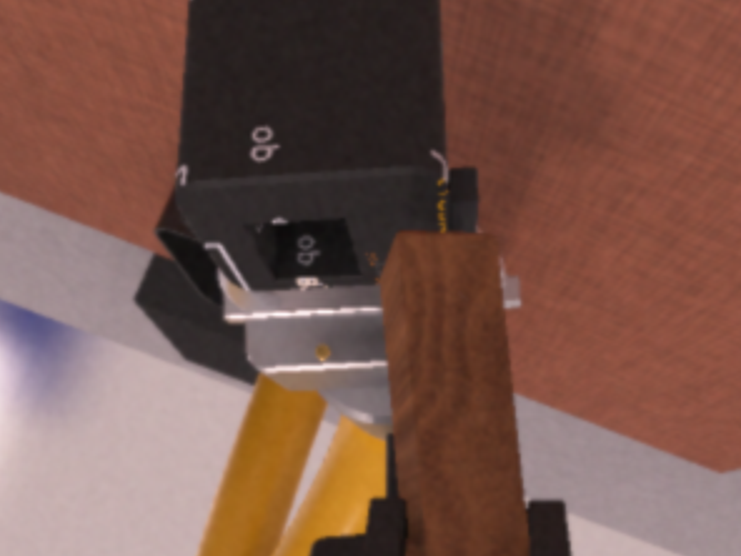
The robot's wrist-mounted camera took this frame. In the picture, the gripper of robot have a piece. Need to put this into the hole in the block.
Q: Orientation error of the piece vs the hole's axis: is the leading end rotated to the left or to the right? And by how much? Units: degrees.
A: 4.5 degrees left

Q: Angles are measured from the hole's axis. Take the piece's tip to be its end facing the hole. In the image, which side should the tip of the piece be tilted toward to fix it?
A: Right

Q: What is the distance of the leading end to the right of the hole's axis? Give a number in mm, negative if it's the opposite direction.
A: 24.6

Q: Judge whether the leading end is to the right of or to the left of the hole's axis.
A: right

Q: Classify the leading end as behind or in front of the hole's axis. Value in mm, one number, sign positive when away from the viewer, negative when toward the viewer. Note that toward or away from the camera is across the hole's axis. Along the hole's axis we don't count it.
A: -19.9

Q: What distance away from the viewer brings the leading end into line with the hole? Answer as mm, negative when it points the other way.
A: 19.9

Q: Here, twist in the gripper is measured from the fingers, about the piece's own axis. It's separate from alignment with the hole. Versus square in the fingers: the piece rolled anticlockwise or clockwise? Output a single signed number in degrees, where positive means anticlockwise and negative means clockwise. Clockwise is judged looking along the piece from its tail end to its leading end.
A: -17.4

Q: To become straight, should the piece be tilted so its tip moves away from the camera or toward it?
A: It should be tilted so its tip moves away from the camera.

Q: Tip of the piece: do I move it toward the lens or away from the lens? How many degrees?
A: Away from the lens, 7.8°

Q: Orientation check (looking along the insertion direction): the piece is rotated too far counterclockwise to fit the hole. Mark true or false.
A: False

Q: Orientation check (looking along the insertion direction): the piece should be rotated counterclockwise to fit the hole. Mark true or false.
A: True

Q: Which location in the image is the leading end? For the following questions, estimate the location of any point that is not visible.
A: (434, 253)

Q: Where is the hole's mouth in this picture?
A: (307, 253)

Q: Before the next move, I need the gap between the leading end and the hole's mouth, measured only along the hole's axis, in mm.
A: 12.6

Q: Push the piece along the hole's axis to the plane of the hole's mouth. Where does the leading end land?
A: (432, 192)

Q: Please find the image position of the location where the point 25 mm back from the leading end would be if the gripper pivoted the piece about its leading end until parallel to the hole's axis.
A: (438, 382)
